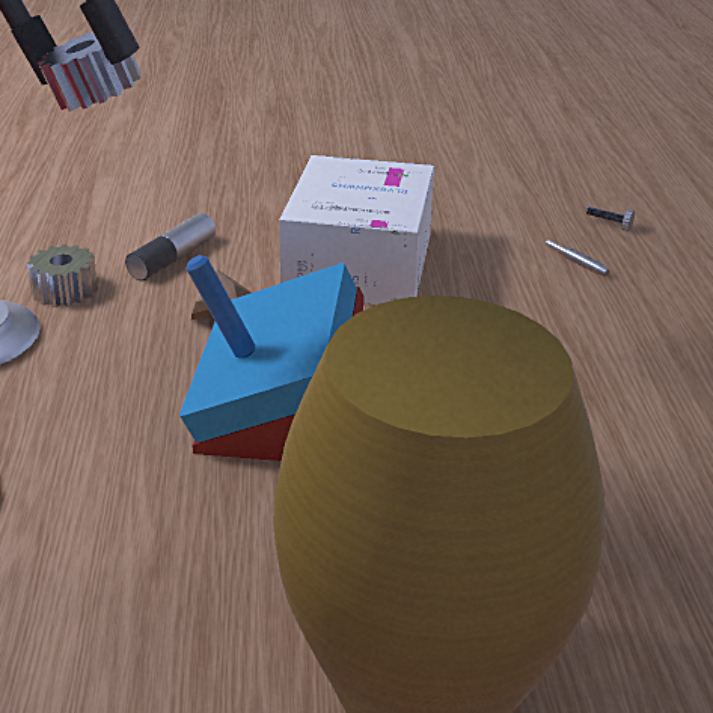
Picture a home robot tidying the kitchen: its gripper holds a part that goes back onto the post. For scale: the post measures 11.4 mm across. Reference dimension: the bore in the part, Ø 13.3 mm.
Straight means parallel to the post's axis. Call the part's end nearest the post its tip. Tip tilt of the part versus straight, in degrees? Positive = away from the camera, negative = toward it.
+5°

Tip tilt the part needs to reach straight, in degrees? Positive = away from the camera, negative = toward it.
-5°

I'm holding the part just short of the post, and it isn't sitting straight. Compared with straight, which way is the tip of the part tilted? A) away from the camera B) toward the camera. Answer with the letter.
A

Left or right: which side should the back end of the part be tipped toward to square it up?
Left

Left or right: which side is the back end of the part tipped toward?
Right
